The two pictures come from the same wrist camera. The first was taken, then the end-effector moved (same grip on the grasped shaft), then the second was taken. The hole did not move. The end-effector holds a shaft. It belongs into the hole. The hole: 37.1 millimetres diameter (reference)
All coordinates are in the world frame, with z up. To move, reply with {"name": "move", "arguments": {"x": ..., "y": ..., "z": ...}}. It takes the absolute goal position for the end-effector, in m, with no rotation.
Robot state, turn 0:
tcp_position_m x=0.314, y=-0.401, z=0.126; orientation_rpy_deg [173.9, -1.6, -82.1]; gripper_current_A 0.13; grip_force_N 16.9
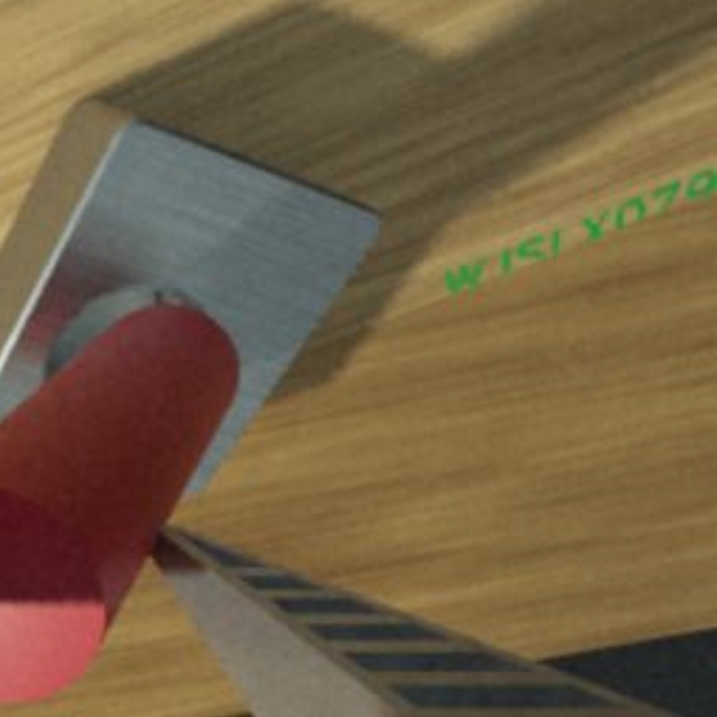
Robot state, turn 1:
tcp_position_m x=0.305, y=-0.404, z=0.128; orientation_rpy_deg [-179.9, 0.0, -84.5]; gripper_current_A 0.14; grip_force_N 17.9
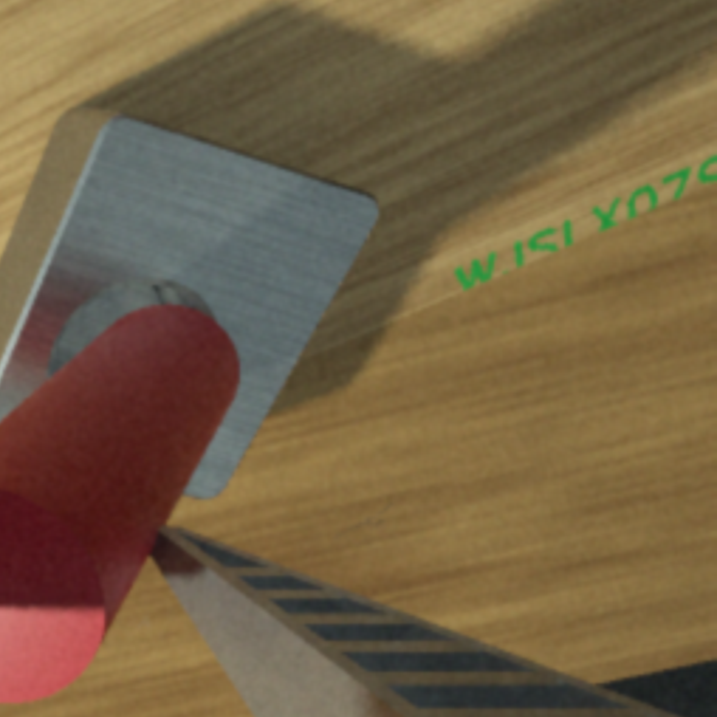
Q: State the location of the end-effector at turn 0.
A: x=0.314, y=-0.401, z=0.126
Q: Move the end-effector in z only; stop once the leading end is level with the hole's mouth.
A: {"name": "move", "arguments": {"x": 0.305, "y": -0.404, "z": 0.113}}
